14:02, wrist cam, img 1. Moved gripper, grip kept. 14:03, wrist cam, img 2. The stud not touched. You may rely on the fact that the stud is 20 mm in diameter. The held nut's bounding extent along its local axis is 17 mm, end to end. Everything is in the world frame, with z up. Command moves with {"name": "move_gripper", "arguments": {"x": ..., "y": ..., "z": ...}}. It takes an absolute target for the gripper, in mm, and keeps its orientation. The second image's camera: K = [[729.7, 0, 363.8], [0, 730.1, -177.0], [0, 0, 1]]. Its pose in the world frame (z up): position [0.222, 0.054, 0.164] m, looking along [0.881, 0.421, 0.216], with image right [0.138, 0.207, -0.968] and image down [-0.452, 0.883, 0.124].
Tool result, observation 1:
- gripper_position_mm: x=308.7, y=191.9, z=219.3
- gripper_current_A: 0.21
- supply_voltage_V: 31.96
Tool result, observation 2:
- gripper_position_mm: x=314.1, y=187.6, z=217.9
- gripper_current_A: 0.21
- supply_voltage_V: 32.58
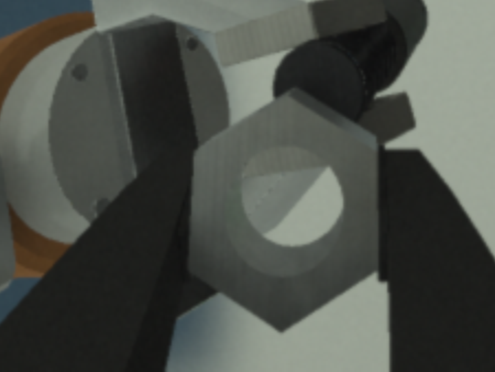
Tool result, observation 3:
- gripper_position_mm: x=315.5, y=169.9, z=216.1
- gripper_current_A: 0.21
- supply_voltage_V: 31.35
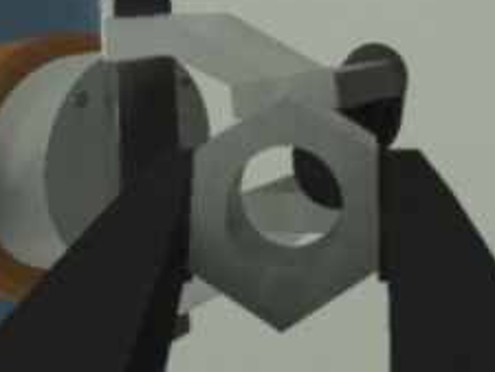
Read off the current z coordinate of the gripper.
216.1
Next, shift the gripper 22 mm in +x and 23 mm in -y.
{"name": "move_gripper", "arguments": {"x": 337.5, "y": 146.9, "z": 216.1}}
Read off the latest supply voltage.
31.35 V
